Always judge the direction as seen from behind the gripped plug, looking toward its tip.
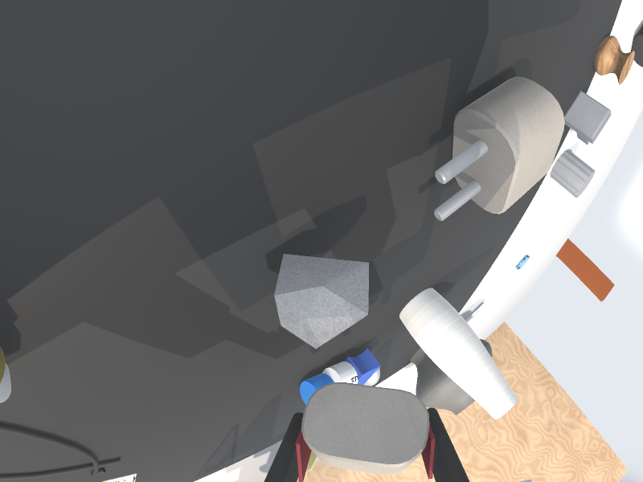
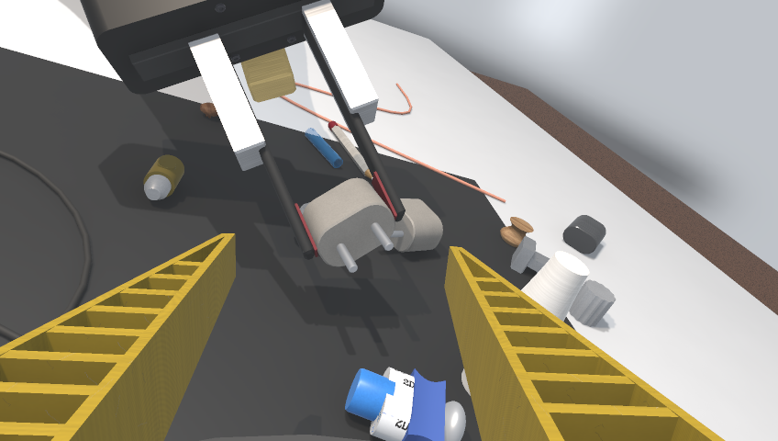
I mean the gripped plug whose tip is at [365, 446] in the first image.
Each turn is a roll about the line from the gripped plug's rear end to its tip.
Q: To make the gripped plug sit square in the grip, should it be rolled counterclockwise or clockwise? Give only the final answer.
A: Counterclockwise
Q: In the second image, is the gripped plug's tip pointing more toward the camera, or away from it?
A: Toward
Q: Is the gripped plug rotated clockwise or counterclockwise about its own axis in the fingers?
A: Clockwise
